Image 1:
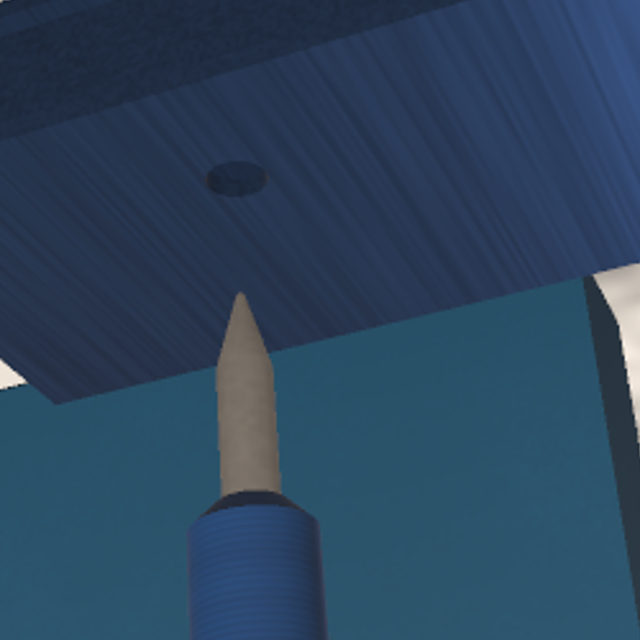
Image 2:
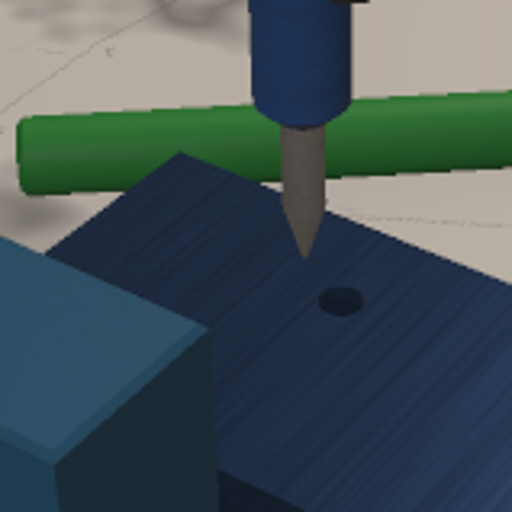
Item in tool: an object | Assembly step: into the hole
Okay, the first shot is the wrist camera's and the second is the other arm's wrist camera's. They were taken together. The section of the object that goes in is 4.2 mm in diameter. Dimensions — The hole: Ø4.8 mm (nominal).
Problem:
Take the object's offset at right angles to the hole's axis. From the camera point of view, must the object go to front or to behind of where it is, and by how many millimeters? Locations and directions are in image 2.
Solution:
To behind, 2.2 mm

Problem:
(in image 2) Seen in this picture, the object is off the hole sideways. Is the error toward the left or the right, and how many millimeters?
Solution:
Toward the left, 3.6 mm

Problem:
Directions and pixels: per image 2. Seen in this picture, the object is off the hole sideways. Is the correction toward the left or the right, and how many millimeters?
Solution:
Toward the right, 3.6 mm
